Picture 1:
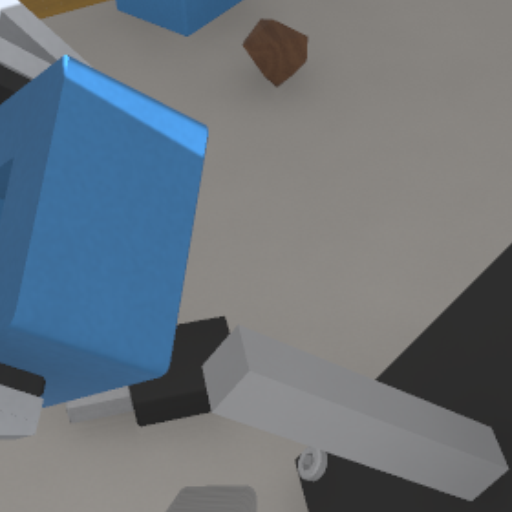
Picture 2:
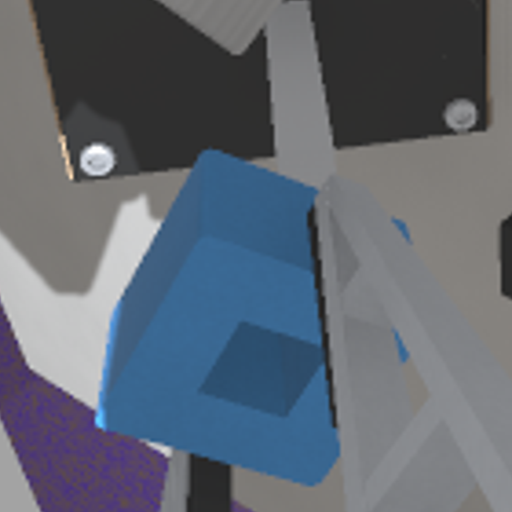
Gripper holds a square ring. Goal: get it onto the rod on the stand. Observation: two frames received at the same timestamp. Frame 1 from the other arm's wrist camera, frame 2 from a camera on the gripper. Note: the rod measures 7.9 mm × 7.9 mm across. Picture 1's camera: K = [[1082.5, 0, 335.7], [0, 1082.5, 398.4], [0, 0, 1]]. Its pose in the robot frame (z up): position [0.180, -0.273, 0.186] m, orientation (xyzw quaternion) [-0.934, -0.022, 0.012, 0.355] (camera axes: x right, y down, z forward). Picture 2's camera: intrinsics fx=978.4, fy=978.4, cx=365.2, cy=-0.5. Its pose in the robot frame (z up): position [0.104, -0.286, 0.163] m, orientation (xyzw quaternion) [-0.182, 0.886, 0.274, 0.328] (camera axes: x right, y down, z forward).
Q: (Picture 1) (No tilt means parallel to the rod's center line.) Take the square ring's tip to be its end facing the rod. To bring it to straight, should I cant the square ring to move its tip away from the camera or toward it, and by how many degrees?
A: Tip toward the camera, 2°
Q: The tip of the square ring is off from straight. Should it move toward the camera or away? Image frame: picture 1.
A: toward
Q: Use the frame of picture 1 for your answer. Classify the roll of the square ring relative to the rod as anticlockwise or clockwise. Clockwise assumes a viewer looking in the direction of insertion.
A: Clockwise
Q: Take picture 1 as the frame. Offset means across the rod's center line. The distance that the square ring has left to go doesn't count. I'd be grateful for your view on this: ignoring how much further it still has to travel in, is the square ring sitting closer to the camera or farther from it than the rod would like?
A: closer
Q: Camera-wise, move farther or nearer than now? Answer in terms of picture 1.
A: Farther
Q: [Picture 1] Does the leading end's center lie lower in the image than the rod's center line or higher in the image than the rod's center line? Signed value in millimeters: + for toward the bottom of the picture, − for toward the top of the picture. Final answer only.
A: -5.7
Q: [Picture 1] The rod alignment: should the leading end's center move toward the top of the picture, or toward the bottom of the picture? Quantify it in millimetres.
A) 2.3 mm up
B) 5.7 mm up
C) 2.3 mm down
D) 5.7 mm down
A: D
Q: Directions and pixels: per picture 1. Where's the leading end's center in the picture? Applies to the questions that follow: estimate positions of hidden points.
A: (122, 274)
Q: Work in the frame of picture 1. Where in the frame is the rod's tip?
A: (224, 368)
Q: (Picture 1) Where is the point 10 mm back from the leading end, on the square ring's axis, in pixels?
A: (35, 241)
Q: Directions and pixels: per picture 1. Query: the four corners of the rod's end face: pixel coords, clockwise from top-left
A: (238, 324), (249, 370), (211, 412), (201, 366)
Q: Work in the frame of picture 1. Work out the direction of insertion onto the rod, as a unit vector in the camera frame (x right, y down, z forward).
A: [0.76, 0.29, 0.59]
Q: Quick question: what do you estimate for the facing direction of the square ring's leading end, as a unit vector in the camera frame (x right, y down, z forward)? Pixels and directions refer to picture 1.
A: [0.75, 0.26, 0.61]
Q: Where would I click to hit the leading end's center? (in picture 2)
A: (259, 271)
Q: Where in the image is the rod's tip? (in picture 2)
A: (307, 172)
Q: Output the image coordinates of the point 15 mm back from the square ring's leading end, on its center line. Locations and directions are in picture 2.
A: (263, 364)
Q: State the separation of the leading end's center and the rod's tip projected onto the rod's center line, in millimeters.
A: 18.4 mm
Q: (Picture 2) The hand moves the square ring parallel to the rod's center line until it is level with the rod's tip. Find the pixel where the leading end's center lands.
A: (254, 178)
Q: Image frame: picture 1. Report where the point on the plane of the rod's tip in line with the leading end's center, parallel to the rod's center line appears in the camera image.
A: (259, 330)
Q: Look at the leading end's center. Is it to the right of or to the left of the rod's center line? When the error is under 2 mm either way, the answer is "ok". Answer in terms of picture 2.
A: Left
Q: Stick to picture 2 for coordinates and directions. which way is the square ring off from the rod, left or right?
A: left
